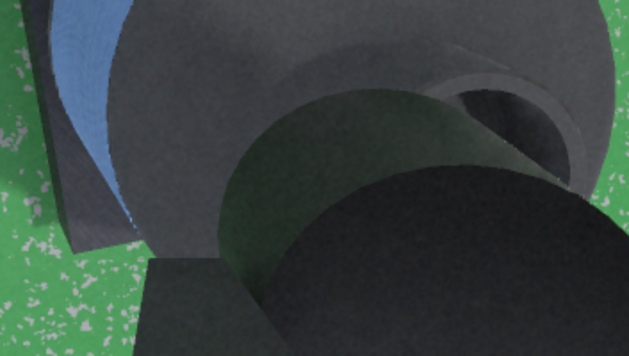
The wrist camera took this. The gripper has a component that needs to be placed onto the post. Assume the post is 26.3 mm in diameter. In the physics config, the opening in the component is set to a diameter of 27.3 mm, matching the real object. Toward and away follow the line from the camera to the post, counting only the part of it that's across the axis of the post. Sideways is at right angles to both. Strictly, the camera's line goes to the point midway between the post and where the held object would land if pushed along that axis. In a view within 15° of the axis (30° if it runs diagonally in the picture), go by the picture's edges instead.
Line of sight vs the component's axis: 24°
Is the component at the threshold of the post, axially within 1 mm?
No
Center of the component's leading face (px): x=376, y=239
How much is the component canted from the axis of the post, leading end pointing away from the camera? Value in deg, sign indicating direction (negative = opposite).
11
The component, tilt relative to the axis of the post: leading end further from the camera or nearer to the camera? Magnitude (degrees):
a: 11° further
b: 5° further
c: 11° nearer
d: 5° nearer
a
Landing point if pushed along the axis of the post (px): x=319, y=189
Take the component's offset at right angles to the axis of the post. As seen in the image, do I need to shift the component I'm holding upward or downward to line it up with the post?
upward
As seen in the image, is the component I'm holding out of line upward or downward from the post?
downward
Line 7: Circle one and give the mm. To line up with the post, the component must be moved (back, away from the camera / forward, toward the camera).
Back, away from the camera, 14 mm
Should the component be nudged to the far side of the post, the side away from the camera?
Yes
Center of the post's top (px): x=477, y=182
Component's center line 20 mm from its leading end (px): x=441, y=332
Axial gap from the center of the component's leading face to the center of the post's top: 13 mm
